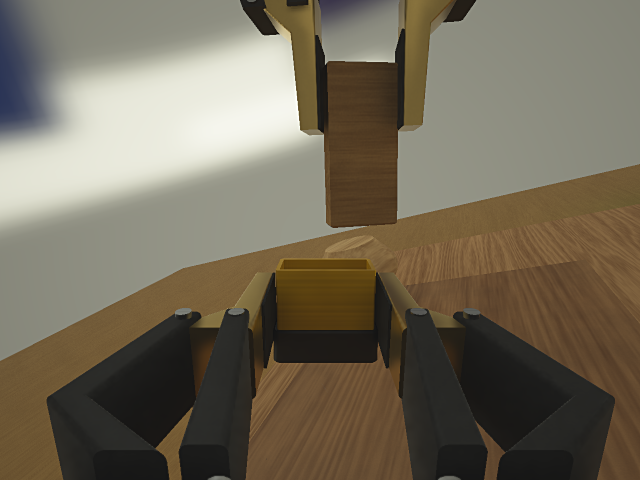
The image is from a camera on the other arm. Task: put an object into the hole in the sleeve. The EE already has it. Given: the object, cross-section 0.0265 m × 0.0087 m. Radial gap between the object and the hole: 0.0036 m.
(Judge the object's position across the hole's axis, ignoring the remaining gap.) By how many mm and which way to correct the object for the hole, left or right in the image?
13.8 mm left
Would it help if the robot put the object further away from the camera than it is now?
No
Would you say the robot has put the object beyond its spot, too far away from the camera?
Yes
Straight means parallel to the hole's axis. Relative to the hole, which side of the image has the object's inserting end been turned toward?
Right
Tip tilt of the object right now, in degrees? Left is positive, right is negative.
-2°
